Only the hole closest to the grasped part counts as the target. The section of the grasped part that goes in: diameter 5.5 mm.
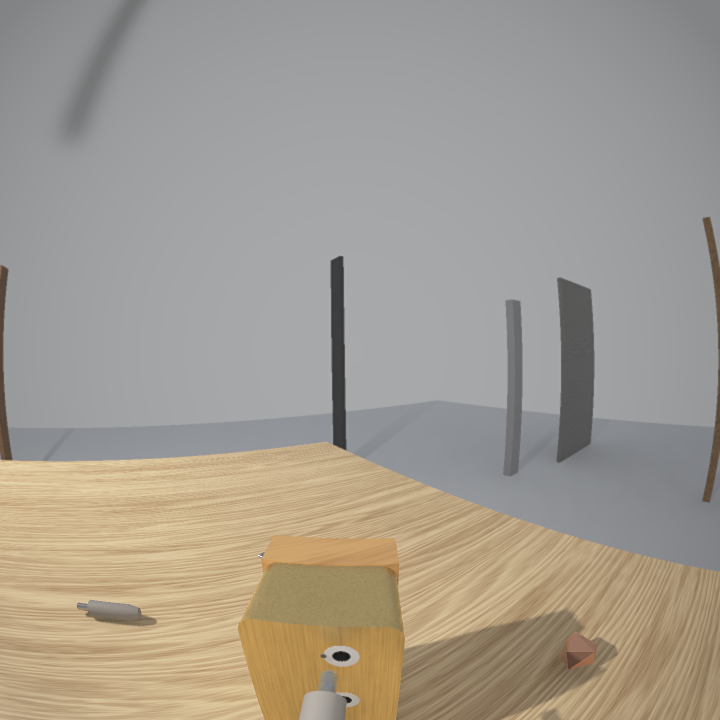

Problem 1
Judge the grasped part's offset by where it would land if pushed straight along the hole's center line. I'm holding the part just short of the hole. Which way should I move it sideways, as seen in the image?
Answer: Right.
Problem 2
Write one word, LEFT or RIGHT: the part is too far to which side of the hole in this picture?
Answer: LEFT
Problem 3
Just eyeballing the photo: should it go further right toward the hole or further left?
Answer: It should go further right.
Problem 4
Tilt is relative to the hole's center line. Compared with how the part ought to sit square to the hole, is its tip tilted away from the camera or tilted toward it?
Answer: Toward it
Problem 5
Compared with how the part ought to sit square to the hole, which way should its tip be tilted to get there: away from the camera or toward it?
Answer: Away from the camera
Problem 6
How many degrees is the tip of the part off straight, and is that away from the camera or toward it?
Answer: 4°, toward the camera
